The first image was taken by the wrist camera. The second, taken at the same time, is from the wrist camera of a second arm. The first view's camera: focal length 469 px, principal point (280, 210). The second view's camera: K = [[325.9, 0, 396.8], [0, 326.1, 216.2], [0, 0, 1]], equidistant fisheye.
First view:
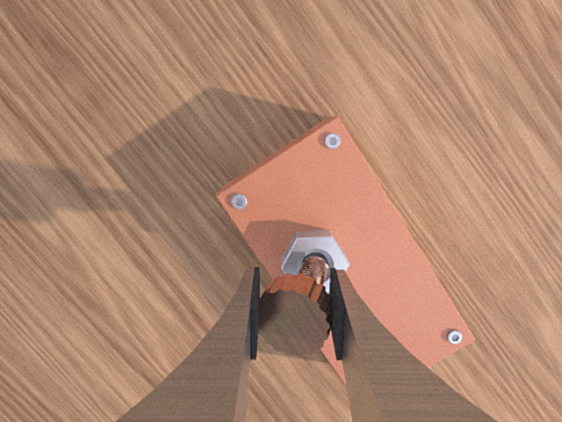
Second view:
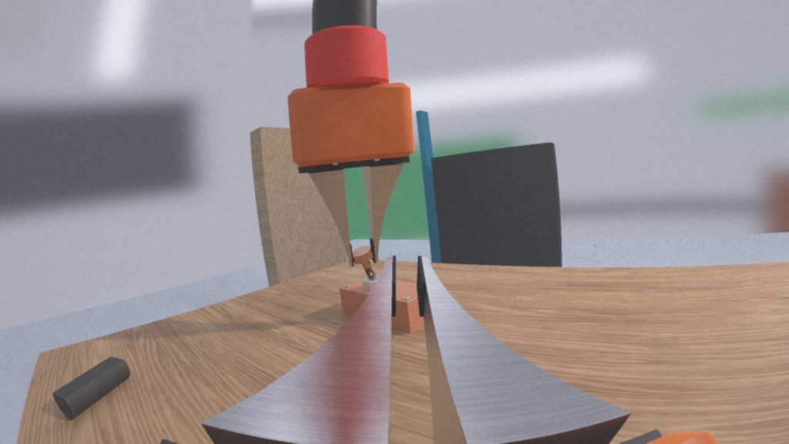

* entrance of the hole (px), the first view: (315, 266)
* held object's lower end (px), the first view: (315, 267)
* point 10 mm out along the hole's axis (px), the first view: (318, 277)
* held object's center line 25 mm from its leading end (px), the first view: (294, 314)
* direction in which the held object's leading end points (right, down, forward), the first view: [0.28, -0.36, 0.89]
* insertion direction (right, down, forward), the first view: [-0.01, -0.18, 0.98]
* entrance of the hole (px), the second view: (372, 278)
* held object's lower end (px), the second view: (372, 277)
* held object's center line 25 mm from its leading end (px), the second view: (362, 254)
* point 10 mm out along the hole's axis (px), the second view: (371, 268)
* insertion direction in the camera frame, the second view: [0.11, 0.99, 0.09]
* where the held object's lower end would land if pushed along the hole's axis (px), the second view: (372, 278)
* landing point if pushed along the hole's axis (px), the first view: (315, 266)
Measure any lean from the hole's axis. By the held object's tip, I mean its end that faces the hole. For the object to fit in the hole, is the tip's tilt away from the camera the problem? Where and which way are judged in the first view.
No
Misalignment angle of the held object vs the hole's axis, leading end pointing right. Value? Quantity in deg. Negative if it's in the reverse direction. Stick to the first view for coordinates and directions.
+19
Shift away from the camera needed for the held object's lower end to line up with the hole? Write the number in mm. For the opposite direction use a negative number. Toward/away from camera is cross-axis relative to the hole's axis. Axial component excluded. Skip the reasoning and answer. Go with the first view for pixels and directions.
+0.1
